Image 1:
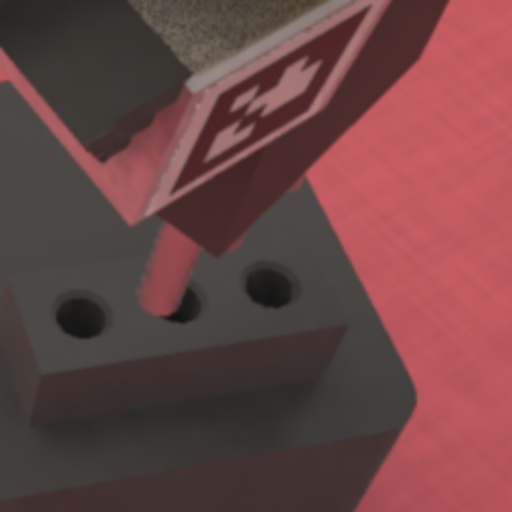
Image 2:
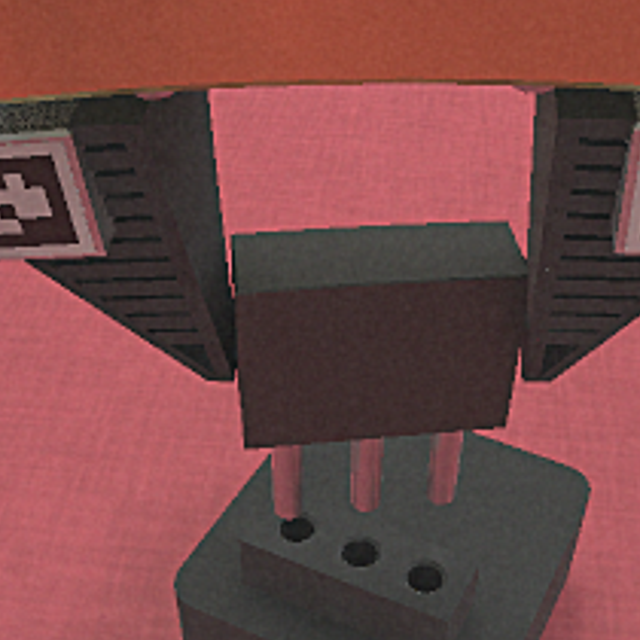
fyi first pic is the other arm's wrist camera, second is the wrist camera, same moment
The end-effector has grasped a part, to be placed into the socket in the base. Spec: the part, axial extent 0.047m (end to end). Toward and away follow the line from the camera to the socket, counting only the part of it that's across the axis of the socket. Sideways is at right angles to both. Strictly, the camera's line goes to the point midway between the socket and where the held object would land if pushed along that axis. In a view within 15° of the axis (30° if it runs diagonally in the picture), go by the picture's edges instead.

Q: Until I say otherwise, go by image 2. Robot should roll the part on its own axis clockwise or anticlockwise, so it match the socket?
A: clockwise

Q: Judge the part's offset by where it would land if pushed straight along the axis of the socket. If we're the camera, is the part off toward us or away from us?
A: toward us

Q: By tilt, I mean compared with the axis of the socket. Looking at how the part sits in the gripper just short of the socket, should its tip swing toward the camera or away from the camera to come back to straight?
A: Its tip should swing 2° toward the camera.

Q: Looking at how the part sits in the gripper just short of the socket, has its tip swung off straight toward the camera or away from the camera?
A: Its tip has swung 2° away from the camera.

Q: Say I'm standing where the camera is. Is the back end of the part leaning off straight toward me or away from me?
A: Toward

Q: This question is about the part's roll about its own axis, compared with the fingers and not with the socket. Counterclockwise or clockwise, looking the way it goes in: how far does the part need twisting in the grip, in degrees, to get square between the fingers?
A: clockwise, 12 degrees
